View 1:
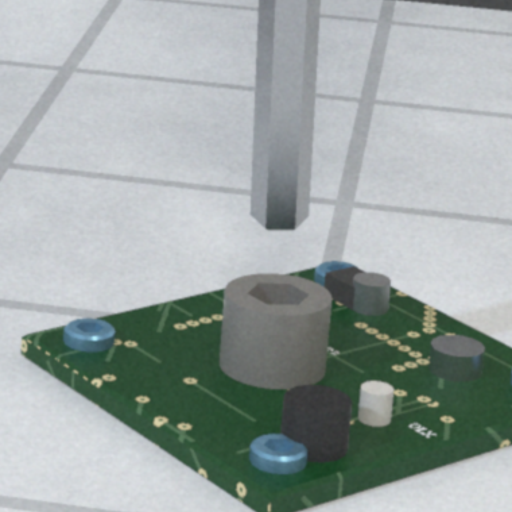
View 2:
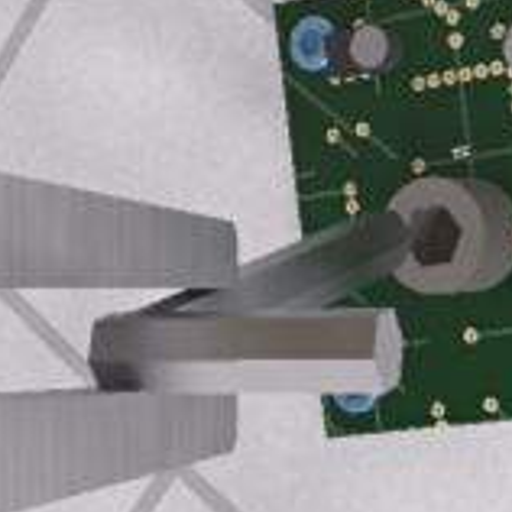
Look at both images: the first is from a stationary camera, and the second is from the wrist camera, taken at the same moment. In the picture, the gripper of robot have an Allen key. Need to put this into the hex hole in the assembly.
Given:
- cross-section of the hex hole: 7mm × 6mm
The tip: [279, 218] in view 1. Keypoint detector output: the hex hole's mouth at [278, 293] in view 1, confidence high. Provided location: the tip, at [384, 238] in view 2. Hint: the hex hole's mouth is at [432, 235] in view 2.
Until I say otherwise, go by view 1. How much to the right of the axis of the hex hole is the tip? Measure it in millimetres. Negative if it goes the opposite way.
-0.6
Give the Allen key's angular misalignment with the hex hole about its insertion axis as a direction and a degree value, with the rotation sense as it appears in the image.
clockwise 7 deg
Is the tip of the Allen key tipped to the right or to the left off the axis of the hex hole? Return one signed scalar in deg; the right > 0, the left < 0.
2
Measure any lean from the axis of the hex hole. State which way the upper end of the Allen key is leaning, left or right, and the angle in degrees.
Left, 2 degrees
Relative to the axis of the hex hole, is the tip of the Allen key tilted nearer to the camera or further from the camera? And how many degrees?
13° further
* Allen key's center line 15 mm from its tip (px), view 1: [284, 99]
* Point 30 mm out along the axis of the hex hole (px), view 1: [300, 32]
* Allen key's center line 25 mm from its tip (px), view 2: [291, 282]
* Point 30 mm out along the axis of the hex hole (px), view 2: [275, 238]
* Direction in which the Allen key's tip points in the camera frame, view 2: [0.38, -0.18, 0.91]
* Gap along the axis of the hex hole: 8.7 mm
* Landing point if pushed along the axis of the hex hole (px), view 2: [426, 237]
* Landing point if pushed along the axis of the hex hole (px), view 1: [273, 292]
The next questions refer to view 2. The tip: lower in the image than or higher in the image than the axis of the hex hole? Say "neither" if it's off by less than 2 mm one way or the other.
neither
